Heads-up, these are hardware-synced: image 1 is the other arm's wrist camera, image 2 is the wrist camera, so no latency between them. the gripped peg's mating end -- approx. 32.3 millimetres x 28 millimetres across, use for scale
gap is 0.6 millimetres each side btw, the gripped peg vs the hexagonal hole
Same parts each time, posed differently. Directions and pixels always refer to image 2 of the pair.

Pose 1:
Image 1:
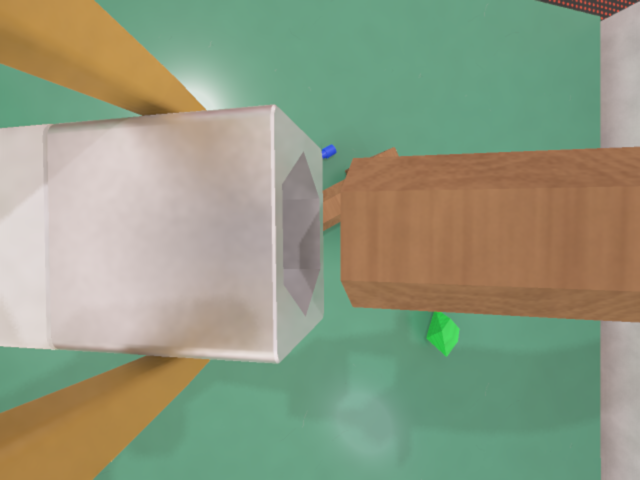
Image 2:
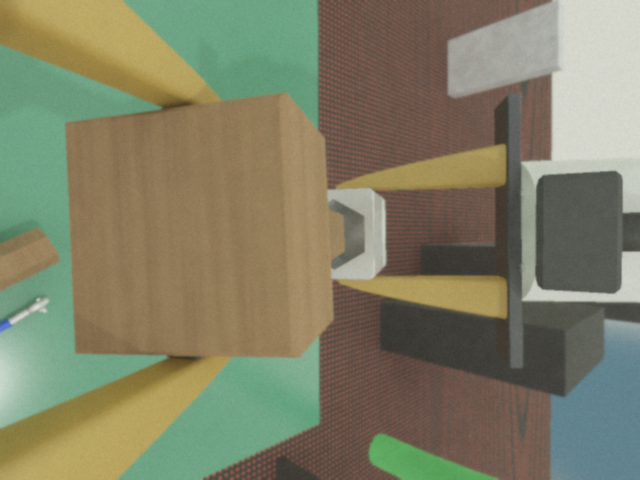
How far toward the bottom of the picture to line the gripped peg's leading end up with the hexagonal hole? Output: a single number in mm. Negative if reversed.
0
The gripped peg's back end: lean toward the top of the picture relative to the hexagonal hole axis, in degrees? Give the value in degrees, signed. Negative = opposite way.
1
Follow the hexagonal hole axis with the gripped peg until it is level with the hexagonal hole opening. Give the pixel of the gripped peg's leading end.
(318, 234)
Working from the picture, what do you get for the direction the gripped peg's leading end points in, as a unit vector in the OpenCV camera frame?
[0.22, 0.00, 0.98]

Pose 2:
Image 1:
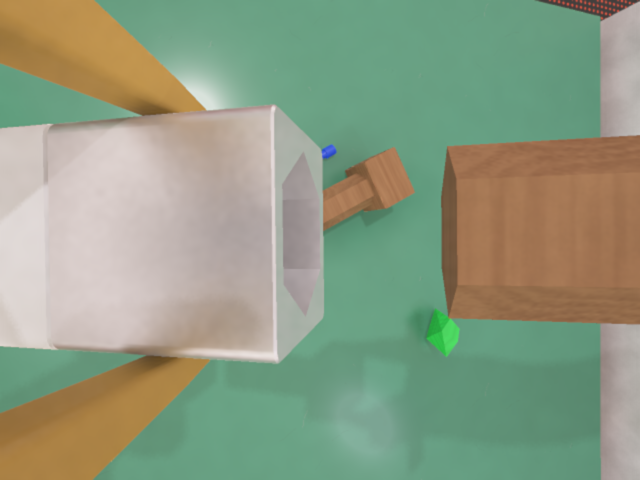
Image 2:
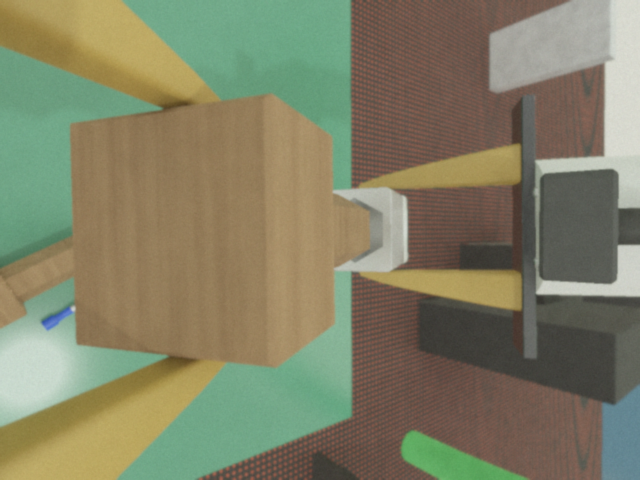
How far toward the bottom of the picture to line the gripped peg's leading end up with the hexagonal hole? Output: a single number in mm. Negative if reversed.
0
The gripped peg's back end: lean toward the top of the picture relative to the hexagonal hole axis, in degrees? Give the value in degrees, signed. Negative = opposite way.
0
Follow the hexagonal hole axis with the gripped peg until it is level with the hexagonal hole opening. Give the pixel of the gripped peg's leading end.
(354, 230)
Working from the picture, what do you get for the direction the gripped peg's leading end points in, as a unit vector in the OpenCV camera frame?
[0.34, -0.02, 0.94]

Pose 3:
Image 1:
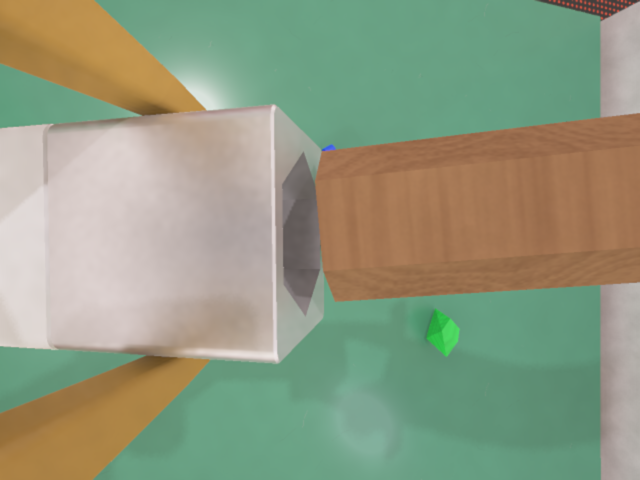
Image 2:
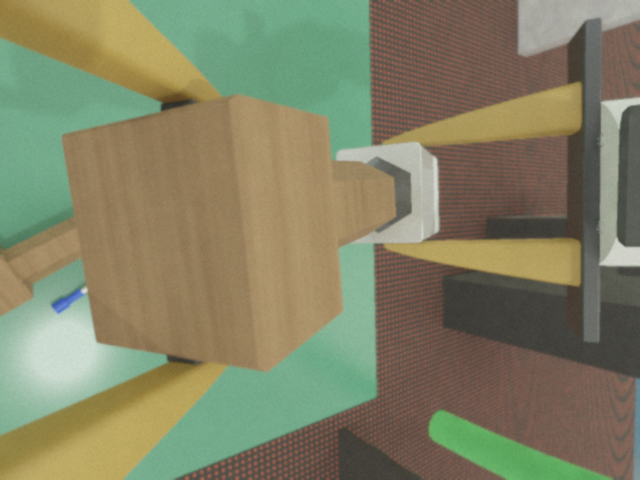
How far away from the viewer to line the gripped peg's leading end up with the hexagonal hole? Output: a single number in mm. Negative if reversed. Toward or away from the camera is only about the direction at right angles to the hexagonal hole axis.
-5
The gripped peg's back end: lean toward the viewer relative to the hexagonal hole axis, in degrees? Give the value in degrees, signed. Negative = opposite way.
-4
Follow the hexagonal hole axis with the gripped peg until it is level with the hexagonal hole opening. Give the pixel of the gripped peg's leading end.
(366, 199)
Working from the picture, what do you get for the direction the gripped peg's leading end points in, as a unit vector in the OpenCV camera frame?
[0.45, -0.16, 0.88]

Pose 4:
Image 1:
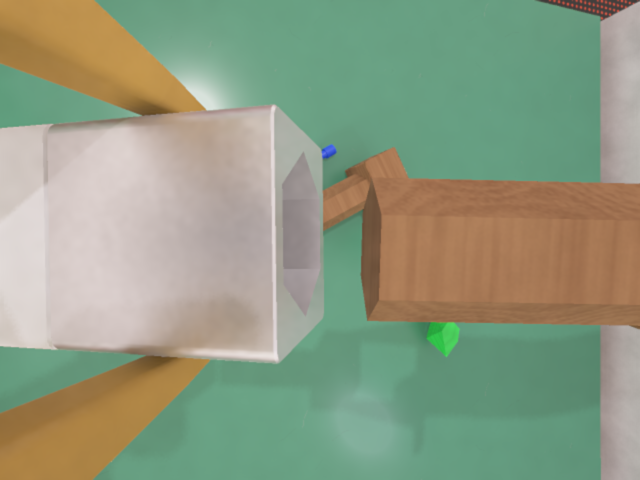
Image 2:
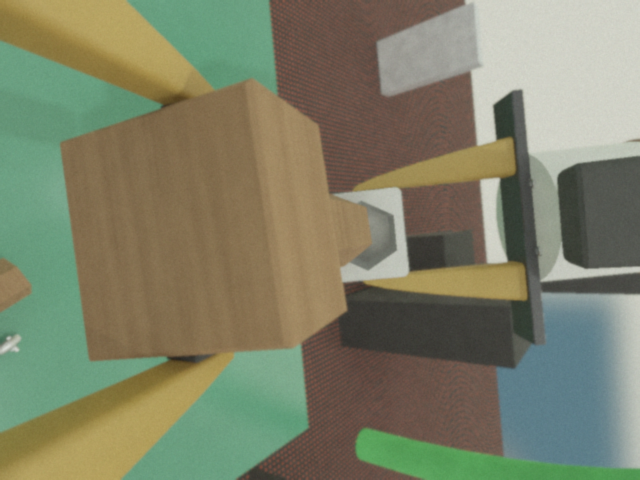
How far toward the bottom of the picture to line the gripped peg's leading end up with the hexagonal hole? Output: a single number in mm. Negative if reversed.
3
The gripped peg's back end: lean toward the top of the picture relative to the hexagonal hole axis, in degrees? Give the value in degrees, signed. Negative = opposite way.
0
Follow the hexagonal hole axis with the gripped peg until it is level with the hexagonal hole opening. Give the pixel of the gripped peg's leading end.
(340, 230)
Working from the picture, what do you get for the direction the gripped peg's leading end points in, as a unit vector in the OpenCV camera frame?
[0.34, -0.02, 0.94]
